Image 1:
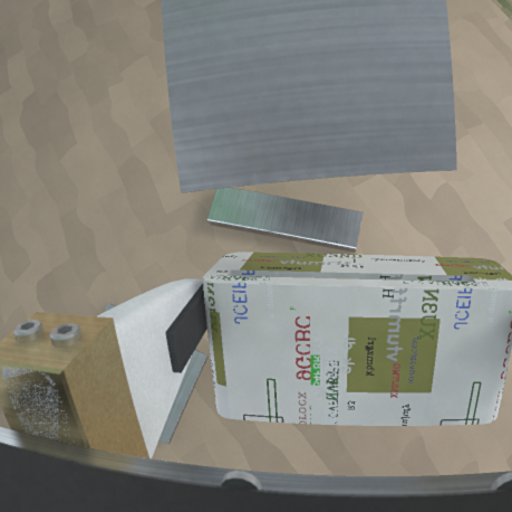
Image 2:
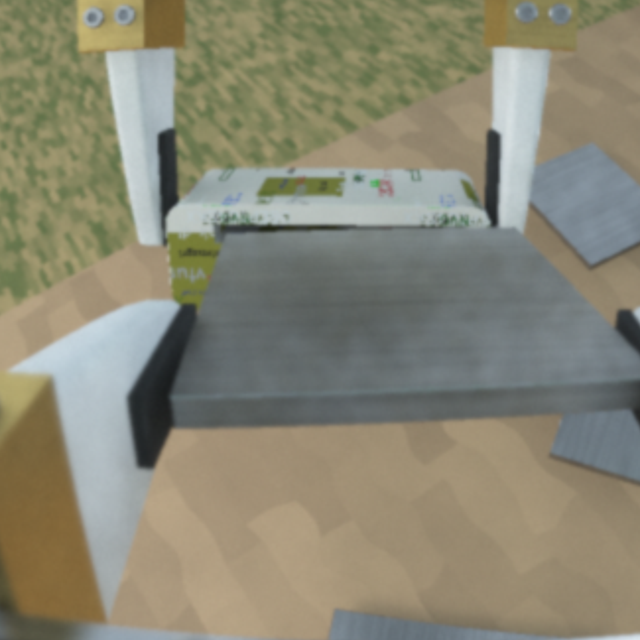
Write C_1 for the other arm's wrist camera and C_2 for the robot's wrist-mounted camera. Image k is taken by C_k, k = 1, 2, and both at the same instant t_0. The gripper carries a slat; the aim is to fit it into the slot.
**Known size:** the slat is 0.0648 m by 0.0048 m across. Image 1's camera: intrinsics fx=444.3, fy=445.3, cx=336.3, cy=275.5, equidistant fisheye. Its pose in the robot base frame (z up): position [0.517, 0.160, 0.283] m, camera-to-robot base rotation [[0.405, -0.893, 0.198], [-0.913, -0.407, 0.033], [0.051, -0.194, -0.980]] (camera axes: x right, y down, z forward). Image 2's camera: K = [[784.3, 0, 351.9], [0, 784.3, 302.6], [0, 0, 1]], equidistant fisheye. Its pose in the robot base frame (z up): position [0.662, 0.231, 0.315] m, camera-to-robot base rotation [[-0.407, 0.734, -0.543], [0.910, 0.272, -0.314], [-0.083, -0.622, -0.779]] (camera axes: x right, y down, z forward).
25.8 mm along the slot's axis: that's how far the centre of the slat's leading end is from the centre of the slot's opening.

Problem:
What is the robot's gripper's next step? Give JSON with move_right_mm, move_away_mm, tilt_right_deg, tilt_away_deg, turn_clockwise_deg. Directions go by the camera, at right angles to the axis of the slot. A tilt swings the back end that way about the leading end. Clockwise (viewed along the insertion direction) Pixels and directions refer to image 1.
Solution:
{"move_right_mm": 9.0, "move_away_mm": 6.8, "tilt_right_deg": 6, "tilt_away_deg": 2, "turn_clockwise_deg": 1}
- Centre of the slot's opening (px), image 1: [351, 275]
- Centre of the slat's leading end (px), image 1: [316, 177]
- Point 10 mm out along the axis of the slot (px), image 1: [352, 238]
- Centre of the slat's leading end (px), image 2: [372, 239]
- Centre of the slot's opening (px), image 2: [339, 234]
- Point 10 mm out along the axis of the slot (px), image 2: [337, 246]
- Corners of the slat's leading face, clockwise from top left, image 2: [226, 233], [514, 226], [513, 247], [227, 254]
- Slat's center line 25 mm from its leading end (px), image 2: [383, 274]
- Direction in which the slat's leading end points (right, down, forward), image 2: [-0.06, -0.34, 0.94]
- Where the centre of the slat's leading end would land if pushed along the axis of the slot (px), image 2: [373, 208]
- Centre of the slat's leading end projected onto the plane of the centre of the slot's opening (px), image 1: [315, 283]

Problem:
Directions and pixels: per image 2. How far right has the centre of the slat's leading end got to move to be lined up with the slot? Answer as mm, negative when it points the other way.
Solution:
-8.0

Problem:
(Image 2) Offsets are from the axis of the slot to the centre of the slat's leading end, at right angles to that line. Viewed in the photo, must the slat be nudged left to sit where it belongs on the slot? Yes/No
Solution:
Yes

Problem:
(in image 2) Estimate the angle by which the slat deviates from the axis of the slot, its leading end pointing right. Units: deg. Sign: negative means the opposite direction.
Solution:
-5.2

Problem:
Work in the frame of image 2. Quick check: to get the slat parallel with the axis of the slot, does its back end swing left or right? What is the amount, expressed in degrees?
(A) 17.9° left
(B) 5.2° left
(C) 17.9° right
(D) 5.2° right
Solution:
B
